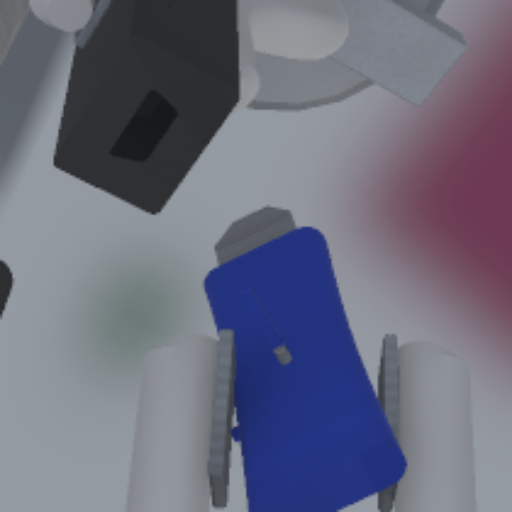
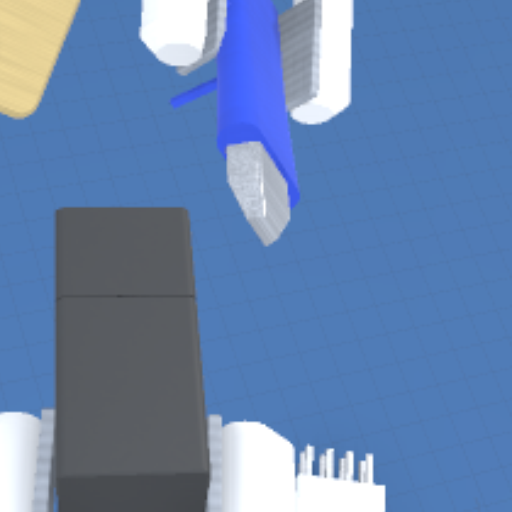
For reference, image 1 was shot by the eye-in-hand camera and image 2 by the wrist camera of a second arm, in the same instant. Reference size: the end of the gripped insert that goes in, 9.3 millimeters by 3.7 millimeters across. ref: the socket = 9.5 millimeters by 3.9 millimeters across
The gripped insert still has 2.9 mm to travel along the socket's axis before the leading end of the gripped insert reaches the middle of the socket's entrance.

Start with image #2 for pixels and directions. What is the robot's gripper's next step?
Swing the gripped insert's tail end 2 degrees to the left and 8 degrees toward the viewer, pivoting on its tip. Twist it 32 degrees anticlockwise, as seen from its tail end. Shift the gripped insert 15.1 mm to the left and 0.5 mm away from the viewer. Then guide it straight in.
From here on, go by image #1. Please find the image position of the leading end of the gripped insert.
(253, 220)
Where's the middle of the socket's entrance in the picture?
(145, 129)
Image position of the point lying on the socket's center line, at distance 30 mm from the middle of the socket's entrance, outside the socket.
(130, 304)
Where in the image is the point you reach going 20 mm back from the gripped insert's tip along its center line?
(281, 321)
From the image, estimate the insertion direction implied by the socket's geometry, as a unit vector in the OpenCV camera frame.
[-0.11, -0.63, 0.76]
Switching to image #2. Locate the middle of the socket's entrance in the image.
(120, 267)
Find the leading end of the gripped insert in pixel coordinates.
(264, 230)
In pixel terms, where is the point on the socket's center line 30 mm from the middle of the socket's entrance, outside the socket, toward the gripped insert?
(112, 63)
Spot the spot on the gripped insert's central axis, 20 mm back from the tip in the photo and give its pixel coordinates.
(254, 111)
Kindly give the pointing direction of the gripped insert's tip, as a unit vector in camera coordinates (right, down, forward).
[0.03, 0.76, -0.65]
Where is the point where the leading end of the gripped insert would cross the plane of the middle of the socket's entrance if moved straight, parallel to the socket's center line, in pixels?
(266, 251)
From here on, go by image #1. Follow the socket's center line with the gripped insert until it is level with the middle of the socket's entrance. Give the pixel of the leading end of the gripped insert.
(252, 205)
